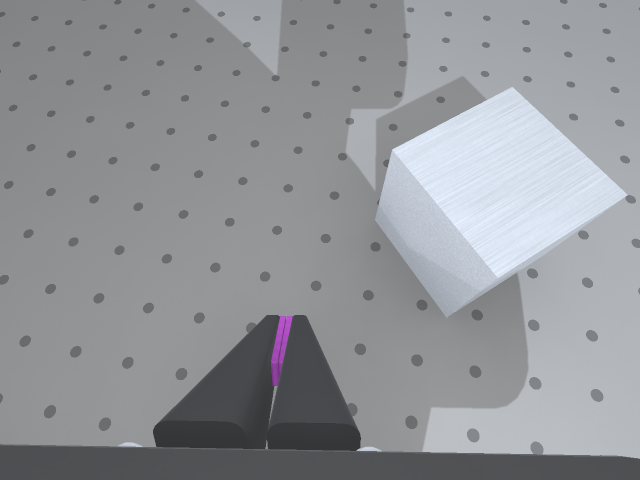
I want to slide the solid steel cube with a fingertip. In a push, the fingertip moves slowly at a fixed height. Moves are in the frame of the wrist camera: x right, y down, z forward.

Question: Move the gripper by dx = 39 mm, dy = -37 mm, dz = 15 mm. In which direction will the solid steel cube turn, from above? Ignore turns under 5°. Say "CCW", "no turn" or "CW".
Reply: CW
